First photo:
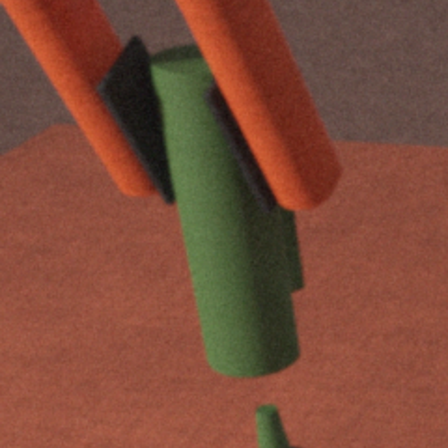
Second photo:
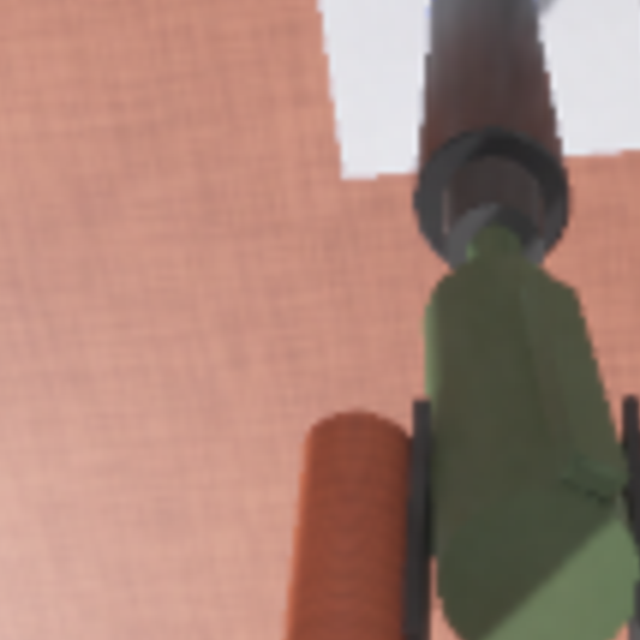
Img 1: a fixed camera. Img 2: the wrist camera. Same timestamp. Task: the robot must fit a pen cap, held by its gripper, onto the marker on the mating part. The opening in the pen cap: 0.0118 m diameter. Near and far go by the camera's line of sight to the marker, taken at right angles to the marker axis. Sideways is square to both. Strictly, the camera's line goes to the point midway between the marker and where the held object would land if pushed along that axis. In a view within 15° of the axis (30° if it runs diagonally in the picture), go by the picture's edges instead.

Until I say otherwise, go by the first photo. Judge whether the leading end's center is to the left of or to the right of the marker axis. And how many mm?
0.1 mm left
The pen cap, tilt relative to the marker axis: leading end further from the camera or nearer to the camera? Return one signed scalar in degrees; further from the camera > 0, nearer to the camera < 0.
1
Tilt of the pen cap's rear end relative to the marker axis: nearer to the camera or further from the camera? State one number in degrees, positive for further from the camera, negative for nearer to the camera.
-1
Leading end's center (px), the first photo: [254, 357]
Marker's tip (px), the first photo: [266, 409]
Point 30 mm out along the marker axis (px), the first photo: [228, 233]
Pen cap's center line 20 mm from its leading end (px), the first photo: [234, 238]
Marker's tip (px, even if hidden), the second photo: [496, 286]
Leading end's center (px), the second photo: [497, 323]
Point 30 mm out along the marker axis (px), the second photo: [503, 419]
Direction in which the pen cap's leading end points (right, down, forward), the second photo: [-0.07, -0.39, 0.92]
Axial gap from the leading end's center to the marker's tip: 9.4 mm
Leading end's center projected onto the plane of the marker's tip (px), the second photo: [495, 286]
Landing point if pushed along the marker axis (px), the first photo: [265, 409]
